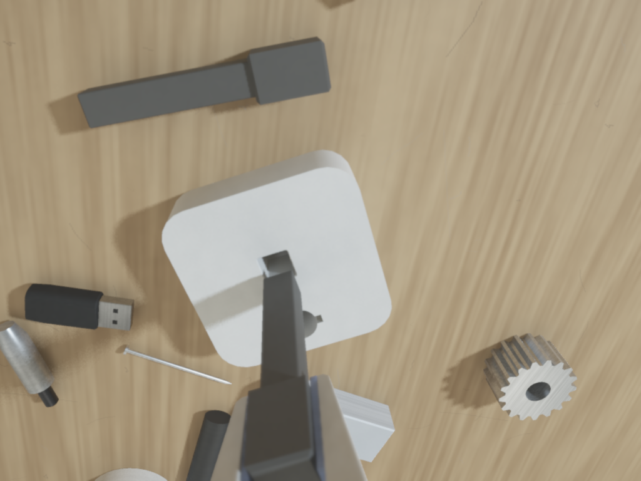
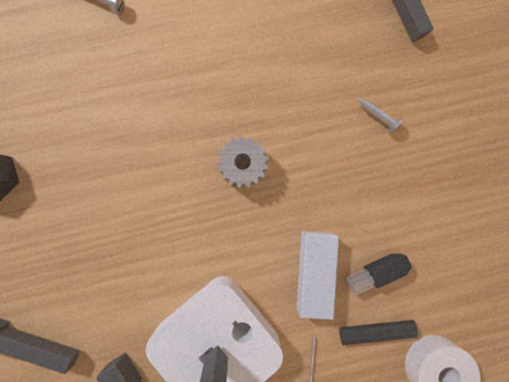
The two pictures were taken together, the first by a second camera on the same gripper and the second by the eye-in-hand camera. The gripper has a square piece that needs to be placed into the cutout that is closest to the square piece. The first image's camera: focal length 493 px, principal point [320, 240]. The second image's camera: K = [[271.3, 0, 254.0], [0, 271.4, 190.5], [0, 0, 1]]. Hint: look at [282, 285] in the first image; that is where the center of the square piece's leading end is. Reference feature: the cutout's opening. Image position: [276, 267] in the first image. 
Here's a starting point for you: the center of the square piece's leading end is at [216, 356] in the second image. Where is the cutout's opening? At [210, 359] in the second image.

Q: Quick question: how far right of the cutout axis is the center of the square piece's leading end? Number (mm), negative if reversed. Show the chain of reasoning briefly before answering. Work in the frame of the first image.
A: Tip at [282, 285], cutout at [276, 267]
Gap along the axis ≈ 3.5 mm
Pushed straight in, it lands at [282, 280]
Its miss has a component of 5.1 px right
Scale that way ≈ 2.87 px/mm
Offset = 5.1 / 2.87 = 1.8 mm
So: 1.8

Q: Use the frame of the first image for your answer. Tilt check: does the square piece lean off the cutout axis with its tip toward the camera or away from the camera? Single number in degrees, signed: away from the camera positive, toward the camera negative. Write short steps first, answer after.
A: If it were straight, the square piece would be seen about 32° from end-on
It's seen about 34° from end-on
Its rear end leans 34 - 32 = 2° away from the camera, so its tip points toward the camera
So: -2

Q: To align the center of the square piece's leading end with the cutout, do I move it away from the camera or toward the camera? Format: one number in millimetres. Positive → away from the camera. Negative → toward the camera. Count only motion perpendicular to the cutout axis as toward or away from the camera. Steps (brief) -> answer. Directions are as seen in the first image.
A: The first image: tip at [282, 285], cutout at [276, 267]
The second image: tip at [216, 356], cutout at [210, 359]
Let g be the gap along the axis, d the offset away from the first image's camera, and s the offset to the right in the first image
s ≈ 1.8 mm
In the first image it looks 6.3 mm out along the axis: 0.5 g + 0.87 d - 0.01 s = 6.3
In the second image it looks -2.0 mm out along the axis: 0.51 g - 0.47 d - 0.72 s = -2.0
Solving: g = 3.5 mm, d = 5.3 mm
So: -5.3
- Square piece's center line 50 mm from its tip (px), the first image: [285, 394]
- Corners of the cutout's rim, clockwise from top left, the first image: [256, 259], [286, 249], [296, 275], [267, 284]
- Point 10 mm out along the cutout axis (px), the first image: [277, 282]
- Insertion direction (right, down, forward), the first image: [-0.08, -0.45, 0.89]
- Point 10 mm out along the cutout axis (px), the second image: [208, 369]
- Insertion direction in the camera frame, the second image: [-0.03, 0.02, 1.00]
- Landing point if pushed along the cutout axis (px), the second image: [217, 353]
